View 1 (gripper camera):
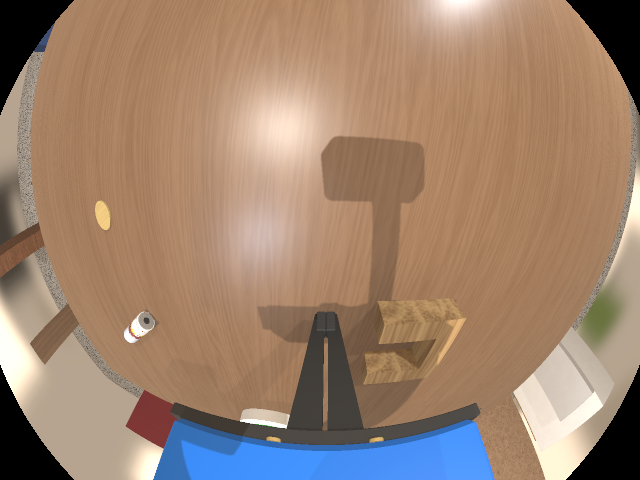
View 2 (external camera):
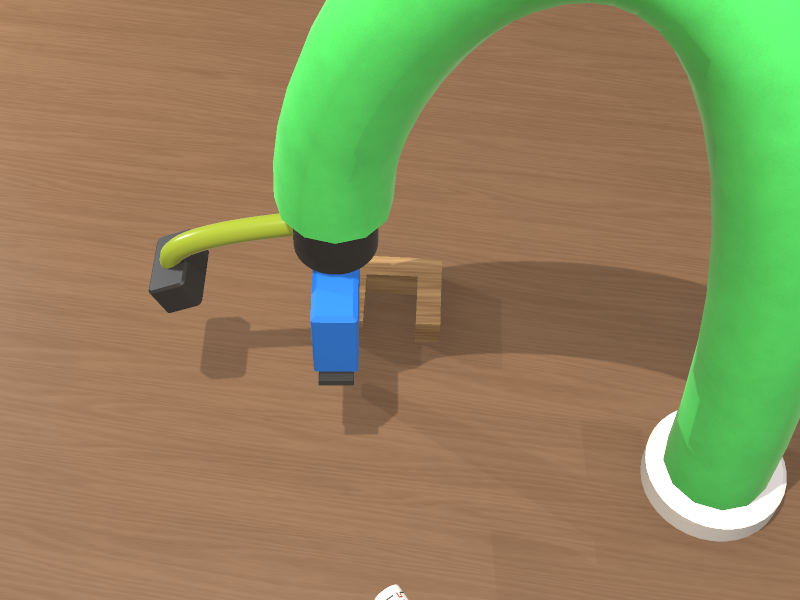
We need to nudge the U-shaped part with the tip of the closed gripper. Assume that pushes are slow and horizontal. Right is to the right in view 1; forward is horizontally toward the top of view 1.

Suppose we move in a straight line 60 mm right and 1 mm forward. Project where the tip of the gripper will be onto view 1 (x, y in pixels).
(421, 310)

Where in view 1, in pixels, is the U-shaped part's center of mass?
(414, 345)

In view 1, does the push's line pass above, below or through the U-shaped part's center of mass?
Above it

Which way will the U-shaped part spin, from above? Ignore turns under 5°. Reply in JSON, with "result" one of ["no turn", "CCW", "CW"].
{"result": "CW"}
